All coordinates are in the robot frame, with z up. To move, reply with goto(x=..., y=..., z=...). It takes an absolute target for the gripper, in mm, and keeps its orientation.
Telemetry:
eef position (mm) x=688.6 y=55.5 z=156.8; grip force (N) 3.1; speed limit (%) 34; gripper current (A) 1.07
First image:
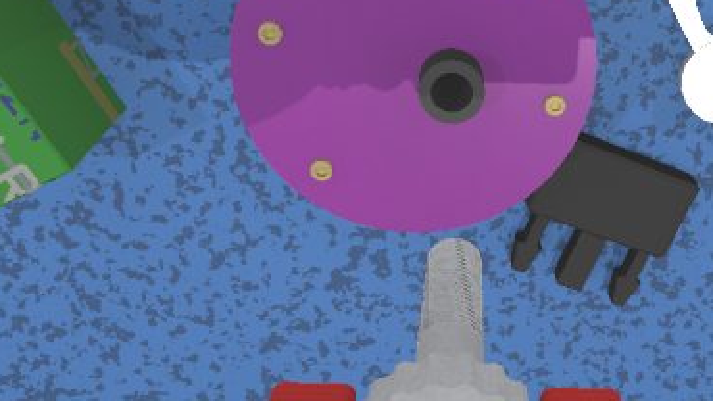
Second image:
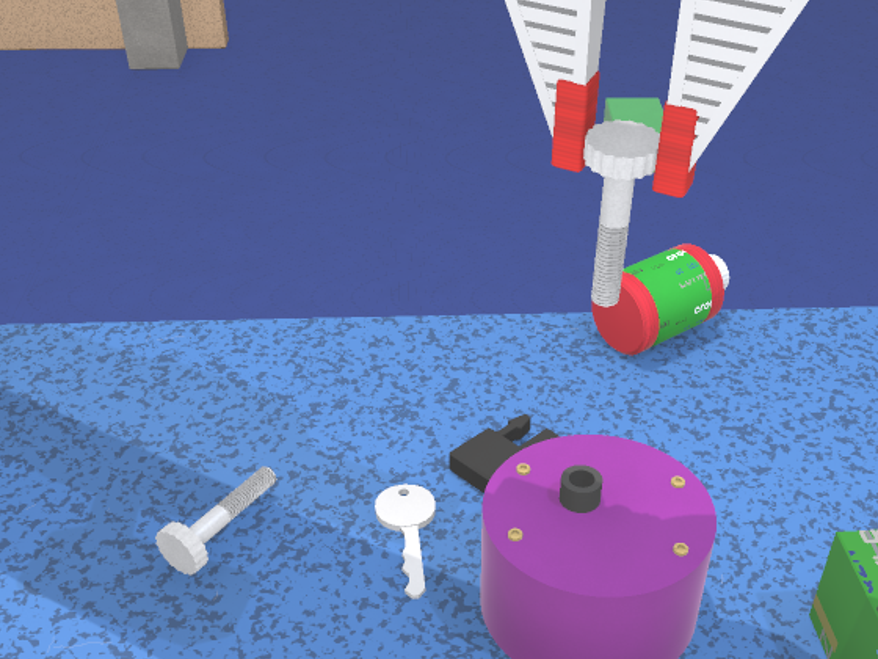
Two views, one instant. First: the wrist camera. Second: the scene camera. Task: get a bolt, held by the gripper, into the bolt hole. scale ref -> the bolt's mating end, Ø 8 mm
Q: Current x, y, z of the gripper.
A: x=688.6 y=55.5 z=156.8
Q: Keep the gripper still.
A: goto(x=688.6, y=55.5, z=156.8)
